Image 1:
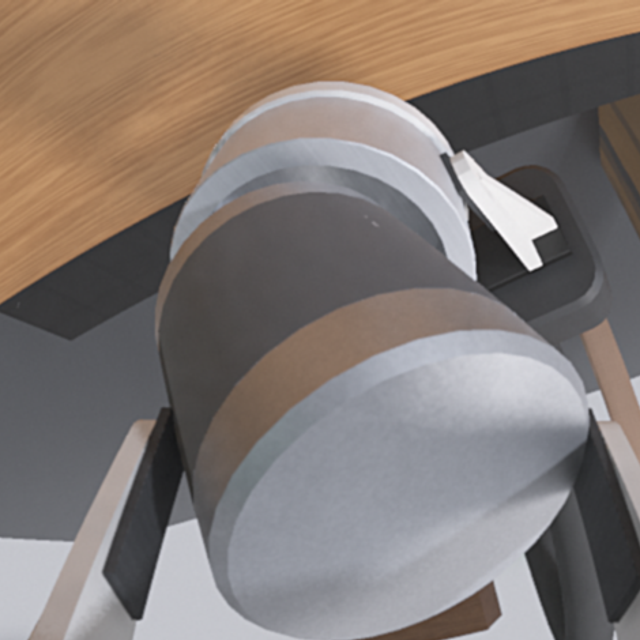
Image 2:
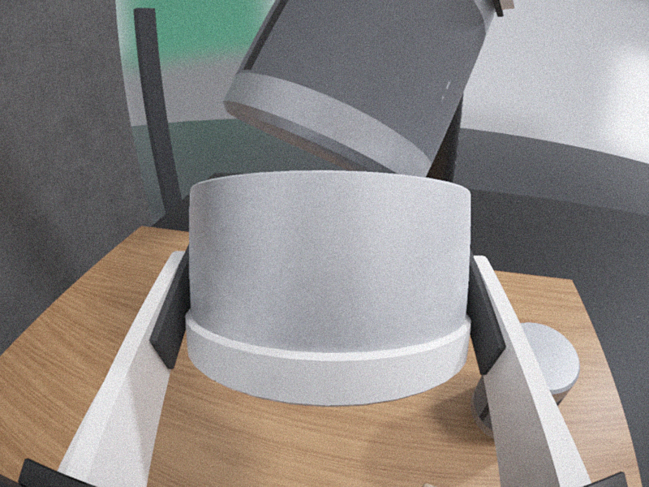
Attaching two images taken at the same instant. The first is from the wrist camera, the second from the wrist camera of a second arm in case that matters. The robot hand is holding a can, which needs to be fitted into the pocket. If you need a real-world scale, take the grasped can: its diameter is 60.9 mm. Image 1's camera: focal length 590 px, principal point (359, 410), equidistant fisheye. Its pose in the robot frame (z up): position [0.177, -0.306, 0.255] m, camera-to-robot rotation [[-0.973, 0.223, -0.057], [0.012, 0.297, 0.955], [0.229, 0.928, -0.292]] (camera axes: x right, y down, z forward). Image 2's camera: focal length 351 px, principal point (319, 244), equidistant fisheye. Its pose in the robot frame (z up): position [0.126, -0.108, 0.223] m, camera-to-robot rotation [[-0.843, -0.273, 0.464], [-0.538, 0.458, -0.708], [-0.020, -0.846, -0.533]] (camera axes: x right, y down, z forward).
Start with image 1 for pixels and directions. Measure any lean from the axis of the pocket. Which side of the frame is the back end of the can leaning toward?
Right

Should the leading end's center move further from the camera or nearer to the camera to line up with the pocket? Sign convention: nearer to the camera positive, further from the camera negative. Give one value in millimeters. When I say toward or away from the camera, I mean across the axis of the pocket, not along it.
-0.1

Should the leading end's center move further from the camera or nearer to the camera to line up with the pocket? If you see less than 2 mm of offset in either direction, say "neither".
neither

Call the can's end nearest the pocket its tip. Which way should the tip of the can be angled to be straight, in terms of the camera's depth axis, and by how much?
Toward the camera, 12.7°

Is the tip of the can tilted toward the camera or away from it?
away
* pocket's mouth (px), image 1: (319, 284)
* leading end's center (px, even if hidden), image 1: (291, 311)
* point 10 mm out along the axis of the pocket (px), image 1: (315, 309)
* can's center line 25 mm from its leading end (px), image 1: (329, 371)
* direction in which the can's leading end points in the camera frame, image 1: [-0.38, -0.59, 0.72]
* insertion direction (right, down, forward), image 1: [0.04, -0.73, 0.68]
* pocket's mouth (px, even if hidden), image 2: (330, 193)
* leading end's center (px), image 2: (318, 152)
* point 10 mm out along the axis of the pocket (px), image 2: (330, 157)
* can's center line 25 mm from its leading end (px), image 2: (354, 76)
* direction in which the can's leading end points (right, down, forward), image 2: [-0.42, 0.89, 0.18]
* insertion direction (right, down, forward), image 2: [-0.01, 1.00, 0.04]
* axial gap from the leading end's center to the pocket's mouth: 12.3 mm
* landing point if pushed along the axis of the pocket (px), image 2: (317, 194)
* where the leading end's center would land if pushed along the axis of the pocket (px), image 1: (297, 280)

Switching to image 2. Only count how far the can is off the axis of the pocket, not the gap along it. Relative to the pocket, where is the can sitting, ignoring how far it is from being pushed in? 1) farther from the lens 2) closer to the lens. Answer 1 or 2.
1
